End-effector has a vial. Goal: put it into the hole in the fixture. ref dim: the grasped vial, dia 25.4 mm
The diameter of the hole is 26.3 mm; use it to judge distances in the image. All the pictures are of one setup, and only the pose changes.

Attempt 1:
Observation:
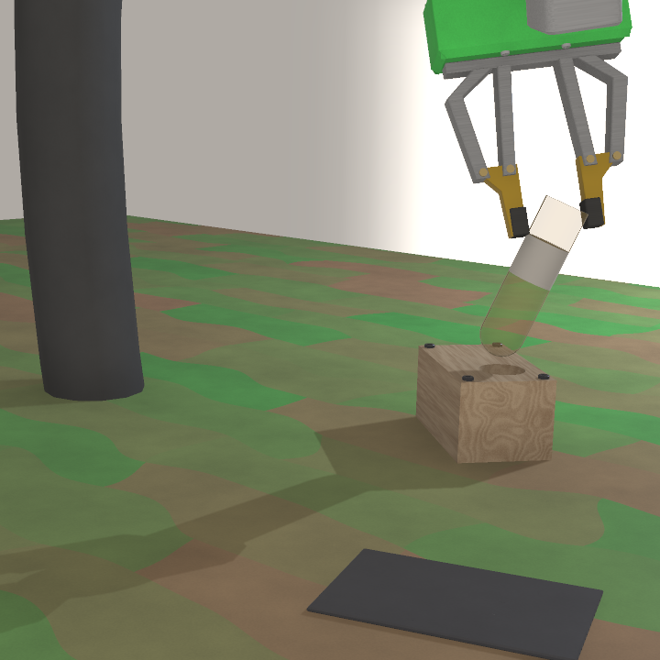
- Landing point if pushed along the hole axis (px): (491, 369)

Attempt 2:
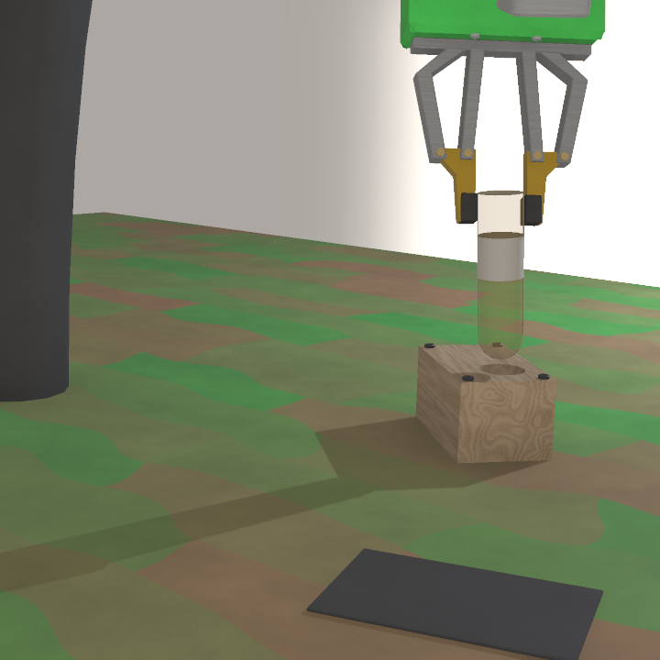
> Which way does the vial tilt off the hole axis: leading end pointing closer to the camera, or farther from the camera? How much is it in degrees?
1.9 deg farther
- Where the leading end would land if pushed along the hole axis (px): (499, 372)

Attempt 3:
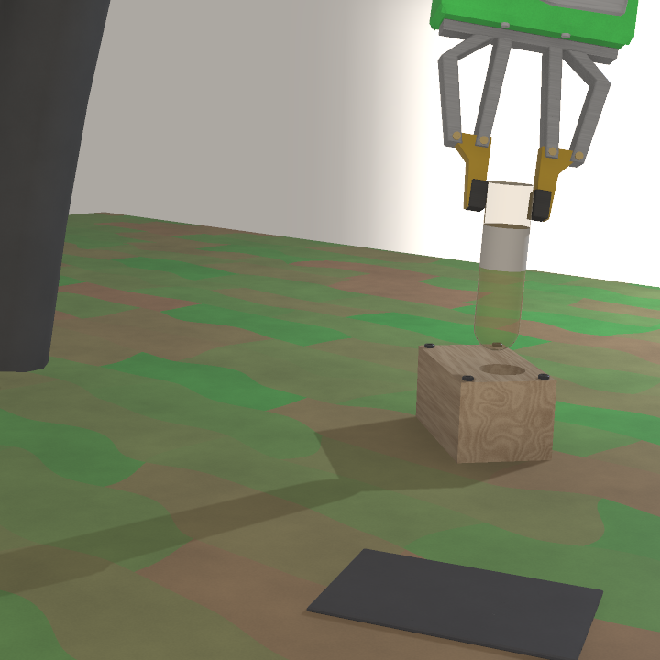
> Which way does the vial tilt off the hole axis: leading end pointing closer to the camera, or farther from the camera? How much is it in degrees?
0.4 deg closer
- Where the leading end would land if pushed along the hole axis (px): (493, 371)

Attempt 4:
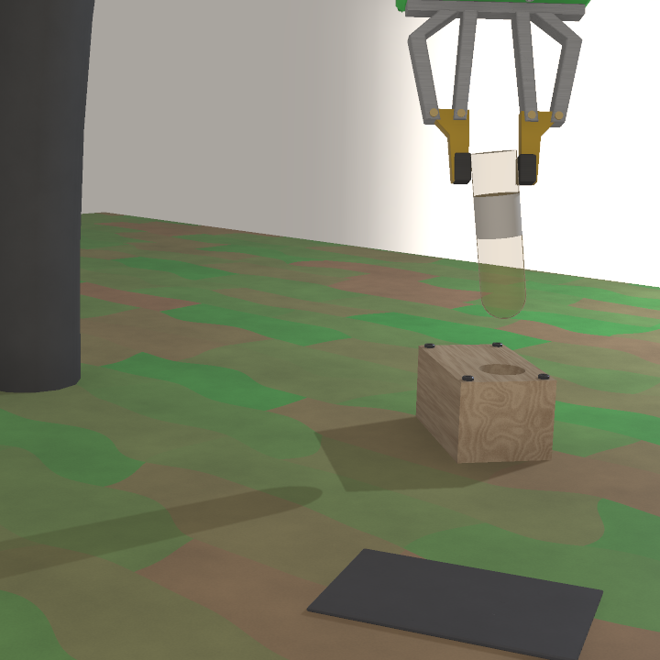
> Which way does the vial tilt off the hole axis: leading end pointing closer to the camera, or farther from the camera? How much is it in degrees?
0.5 deg closer
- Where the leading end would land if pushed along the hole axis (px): (502, 369)

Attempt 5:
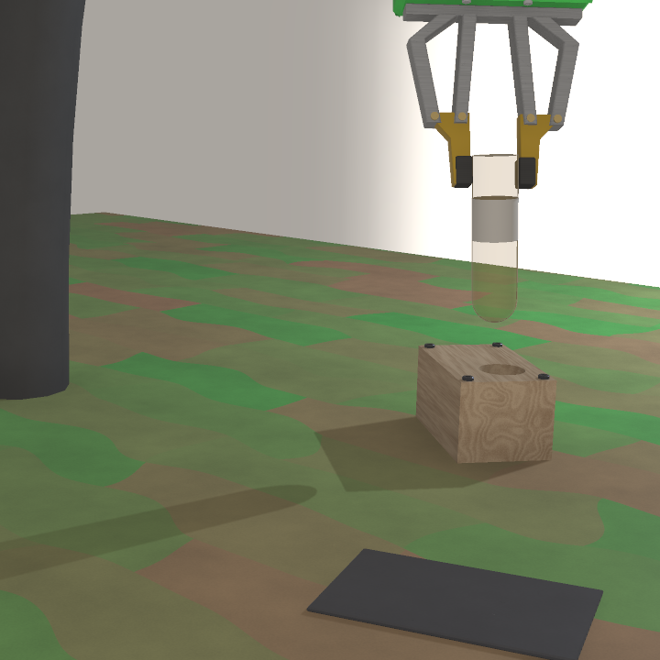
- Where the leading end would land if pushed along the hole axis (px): (491, 369)

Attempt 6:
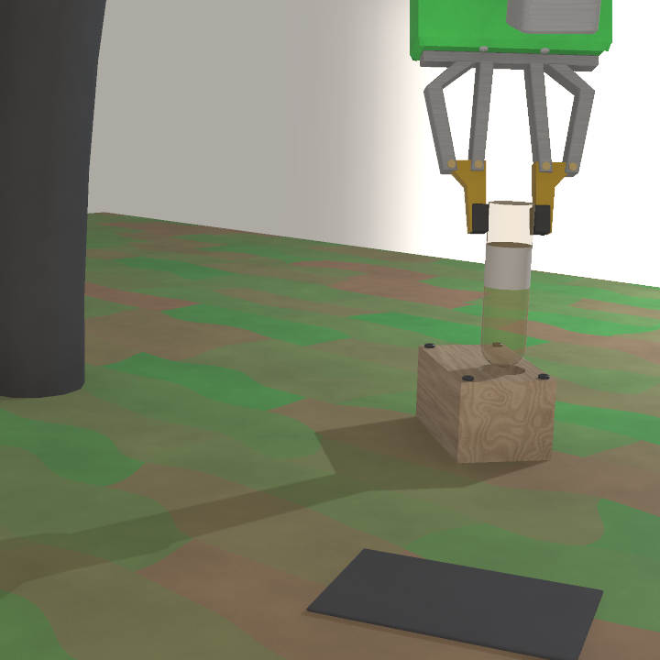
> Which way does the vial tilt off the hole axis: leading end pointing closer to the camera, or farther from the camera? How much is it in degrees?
0.0 deg
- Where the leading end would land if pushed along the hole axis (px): (501, 369)

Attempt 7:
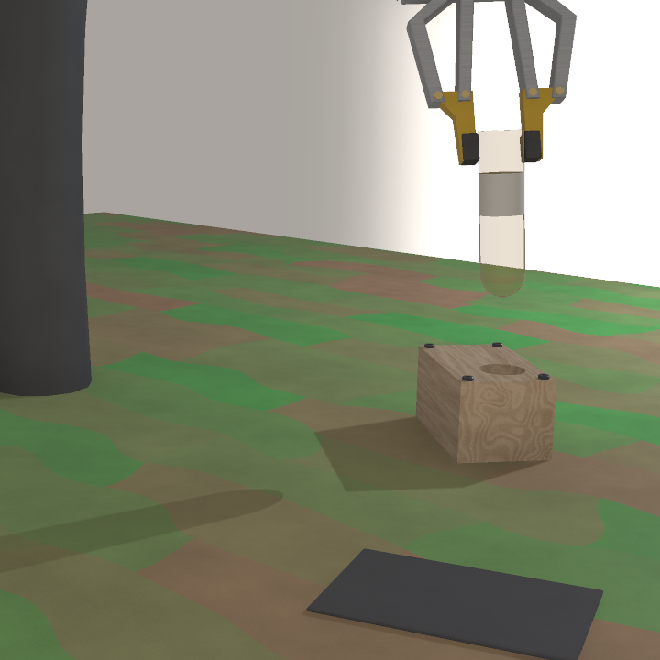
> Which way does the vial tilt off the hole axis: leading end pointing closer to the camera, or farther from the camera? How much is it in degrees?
1.2 deg closer
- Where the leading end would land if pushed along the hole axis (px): (498, 366)

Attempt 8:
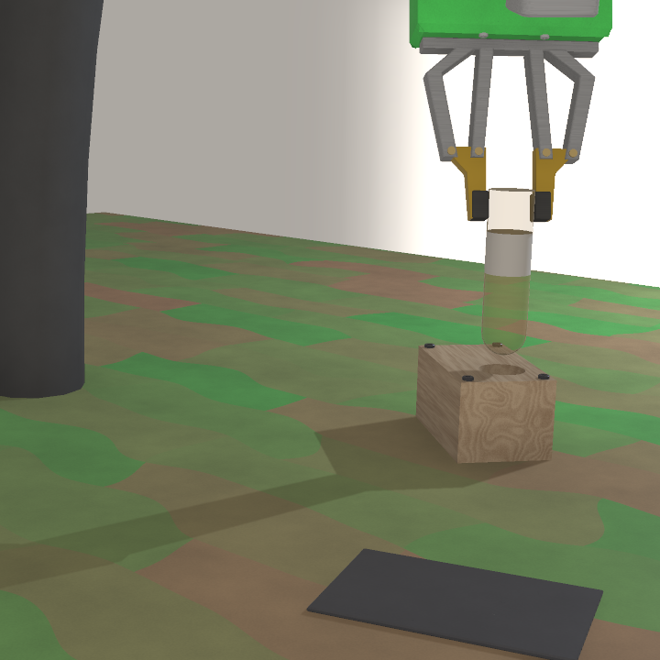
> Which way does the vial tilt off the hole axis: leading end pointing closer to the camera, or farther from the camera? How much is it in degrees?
0.0 deg
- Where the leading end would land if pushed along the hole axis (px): (501, 369)
